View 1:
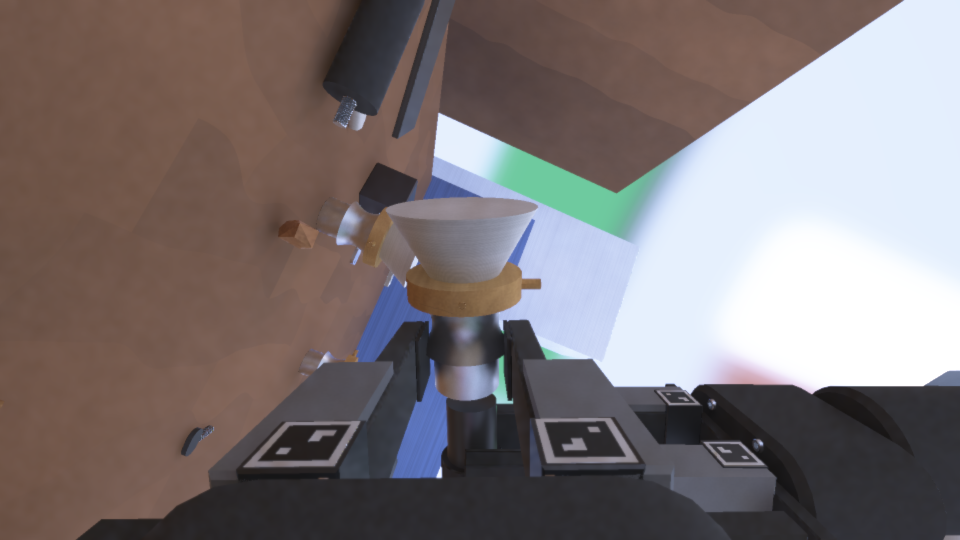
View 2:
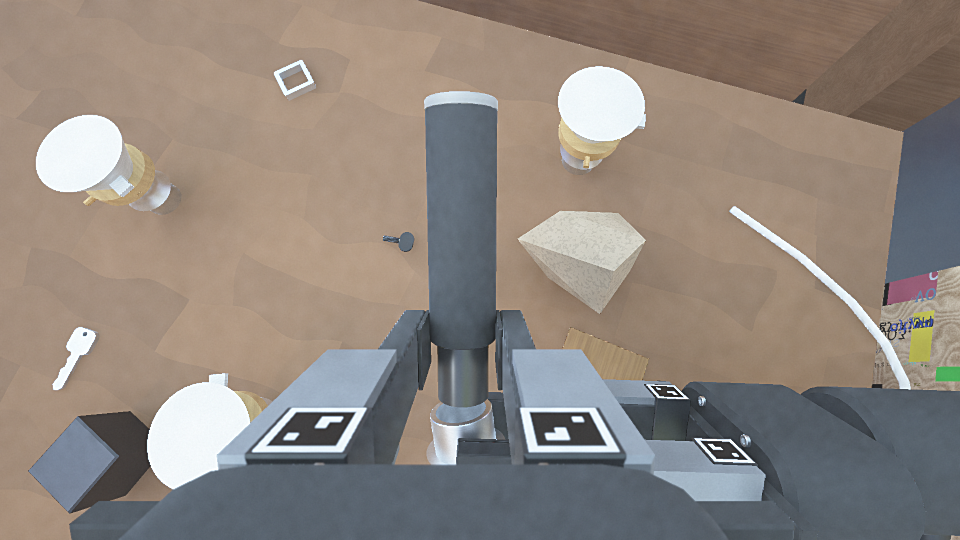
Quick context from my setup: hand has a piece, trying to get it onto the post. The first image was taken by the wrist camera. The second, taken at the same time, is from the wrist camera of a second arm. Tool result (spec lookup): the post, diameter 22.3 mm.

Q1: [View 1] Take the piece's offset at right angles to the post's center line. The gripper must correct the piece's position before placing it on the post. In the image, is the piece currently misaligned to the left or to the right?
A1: To the left

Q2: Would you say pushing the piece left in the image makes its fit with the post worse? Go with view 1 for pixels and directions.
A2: Yes

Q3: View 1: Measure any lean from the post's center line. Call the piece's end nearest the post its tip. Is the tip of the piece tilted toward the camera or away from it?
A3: away

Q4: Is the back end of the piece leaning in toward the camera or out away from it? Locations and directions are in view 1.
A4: toward

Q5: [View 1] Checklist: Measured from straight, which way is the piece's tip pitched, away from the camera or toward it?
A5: The tip is pitched 7.3° away from the camera.

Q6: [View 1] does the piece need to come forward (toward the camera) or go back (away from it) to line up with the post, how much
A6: forward, 1.3 mm

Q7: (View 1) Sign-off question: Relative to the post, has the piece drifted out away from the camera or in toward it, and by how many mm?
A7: Out away from the camera, 1.3 mm
